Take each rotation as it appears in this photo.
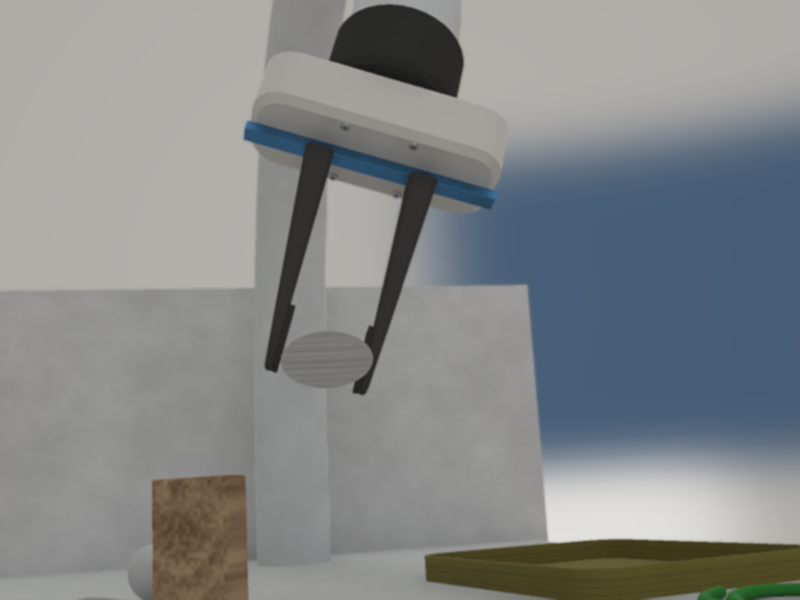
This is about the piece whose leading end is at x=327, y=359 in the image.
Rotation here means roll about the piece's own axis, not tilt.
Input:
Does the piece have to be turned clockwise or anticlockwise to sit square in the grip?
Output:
clockwise
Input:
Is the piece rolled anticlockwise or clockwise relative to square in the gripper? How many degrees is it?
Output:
17° anticlockwise
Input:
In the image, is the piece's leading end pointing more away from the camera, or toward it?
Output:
toward
